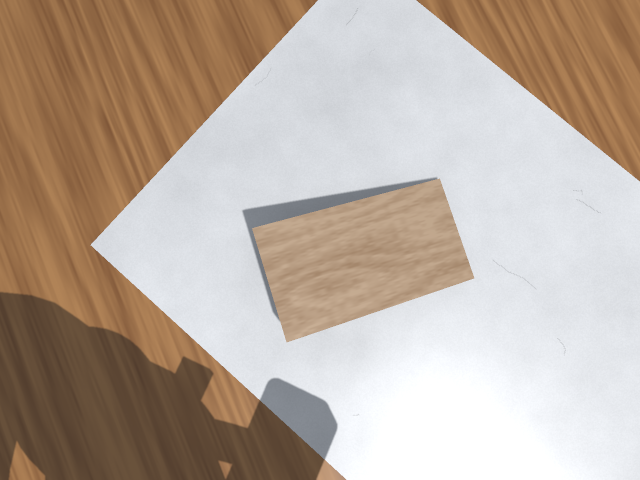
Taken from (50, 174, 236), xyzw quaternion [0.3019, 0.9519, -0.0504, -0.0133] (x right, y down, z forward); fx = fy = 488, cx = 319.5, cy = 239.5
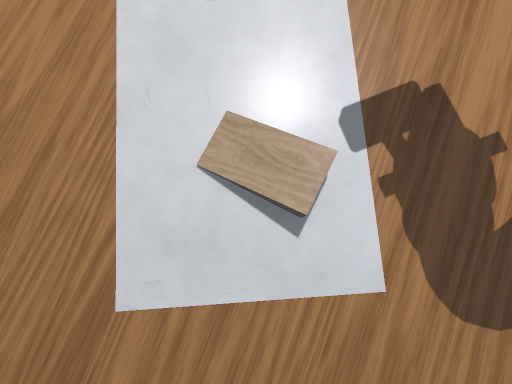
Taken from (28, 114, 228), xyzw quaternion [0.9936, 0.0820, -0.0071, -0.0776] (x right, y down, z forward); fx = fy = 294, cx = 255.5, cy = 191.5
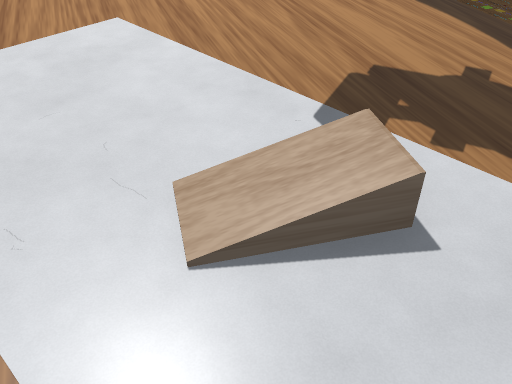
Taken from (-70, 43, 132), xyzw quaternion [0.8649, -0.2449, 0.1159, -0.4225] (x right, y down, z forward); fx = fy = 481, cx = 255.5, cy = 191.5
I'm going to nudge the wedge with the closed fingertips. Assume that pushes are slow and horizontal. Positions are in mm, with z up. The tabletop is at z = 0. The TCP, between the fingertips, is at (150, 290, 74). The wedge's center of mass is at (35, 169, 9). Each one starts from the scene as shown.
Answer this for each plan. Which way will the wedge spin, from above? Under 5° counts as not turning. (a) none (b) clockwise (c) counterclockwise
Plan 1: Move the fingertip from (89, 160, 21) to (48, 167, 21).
a
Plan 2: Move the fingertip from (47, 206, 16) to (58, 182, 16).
b
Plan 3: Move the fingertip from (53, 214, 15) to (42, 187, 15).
a
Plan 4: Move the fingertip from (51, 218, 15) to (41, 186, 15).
a
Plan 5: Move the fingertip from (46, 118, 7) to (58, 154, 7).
c
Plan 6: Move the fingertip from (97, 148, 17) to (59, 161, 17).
a
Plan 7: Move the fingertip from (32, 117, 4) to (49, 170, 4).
c
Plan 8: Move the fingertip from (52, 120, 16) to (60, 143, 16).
c
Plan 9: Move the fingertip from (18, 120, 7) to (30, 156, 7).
a
